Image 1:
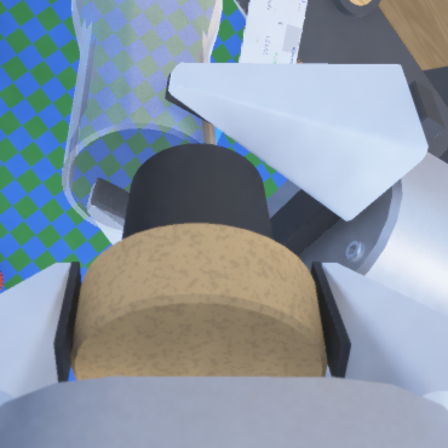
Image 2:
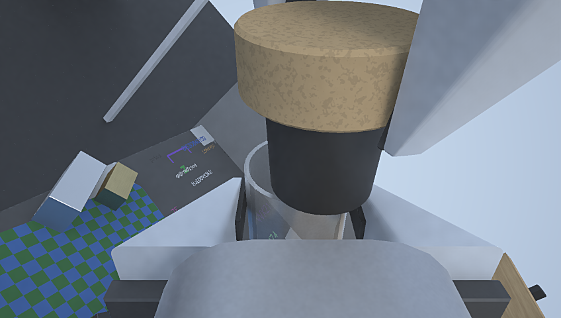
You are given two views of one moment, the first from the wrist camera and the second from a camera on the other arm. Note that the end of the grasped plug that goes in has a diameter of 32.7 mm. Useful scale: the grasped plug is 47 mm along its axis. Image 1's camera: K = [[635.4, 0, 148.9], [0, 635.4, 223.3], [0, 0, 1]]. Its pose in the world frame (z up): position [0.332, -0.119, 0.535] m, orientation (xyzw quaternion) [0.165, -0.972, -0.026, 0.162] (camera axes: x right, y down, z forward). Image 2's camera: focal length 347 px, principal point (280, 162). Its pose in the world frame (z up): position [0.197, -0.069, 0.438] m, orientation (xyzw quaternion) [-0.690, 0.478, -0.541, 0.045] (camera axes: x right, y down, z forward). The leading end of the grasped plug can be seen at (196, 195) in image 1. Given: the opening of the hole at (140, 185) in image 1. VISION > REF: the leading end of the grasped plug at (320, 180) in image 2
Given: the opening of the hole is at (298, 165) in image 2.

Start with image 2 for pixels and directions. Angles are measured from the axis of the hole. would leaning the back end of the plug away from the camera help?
no
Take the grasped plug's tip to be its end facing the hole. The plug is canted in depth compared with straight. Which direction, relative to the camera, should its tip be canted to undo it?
Away from the camera
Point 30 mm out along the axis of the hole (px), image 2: (301, 81)
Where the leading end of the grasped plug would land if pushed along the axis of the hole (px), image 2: (319, 187)
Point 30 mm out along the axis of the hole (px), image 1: (137, 289)
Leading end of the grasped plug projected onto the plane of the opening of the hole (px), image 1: (196, 186)
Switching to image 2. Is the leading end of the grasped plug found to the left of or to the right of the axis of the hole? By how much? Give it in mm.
7.4 mm right
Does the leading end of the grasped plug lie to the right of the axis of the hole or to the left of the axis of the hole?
Right
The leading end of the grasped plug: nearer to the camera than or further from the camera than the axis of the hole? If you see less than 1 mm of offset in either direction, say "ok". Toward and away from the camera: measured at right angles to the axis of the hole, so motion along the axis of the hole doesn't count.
Nearer
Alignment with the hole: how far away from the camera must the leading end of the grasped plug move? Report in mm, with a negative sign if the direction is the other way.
10.6
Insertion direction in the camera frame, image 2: [0.00, 0.79, 0.61]
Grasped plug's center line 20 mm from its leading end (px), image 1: (196, 262)
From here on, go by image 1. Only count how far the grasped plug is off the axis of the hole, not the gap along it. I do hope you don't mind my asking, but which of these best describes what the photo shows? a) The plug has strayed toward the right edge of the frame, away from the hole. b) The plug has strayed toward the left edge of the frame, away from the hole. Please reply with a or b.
a
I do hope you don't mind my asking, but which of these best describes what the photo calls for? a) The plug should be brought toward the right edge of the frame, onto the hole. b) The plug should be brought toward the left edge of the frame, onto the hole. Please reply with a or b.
b
